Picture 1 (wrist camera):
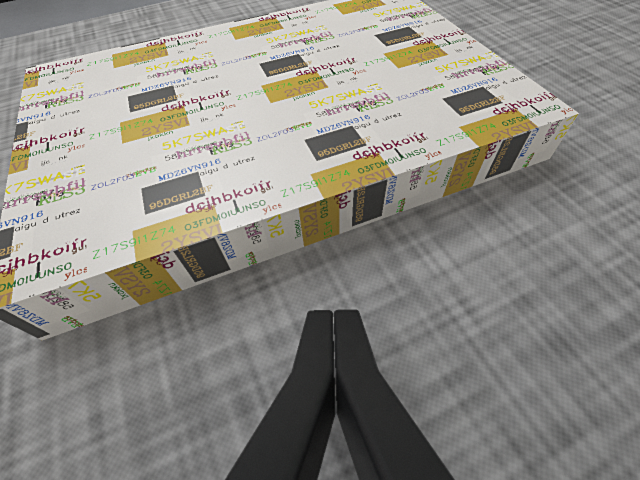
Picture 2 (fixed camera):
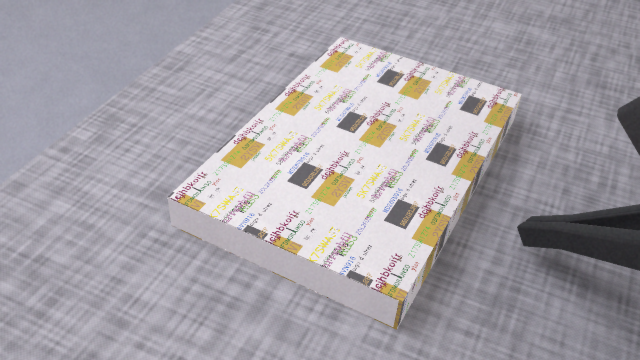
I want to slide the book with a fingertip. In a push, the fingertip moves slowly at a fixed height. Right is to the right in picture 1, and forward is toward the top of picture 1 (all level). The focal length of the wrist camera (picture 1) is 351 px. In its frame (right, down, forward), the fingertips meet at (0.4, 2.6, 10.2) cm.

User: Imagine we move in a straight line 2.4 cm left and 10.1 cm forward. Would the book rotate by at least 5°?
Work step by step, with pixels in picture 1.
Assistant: The push goes from (333, 330) to (277, 118).
In picture 1, it goes mostly up.
The center of mass is at (272, 110). Projected to the push's height, it's at (271, 103).
The push's line passes through the center of mass.
Pushing up, through the center of mass, slides it with almost no turn.
Answer: No
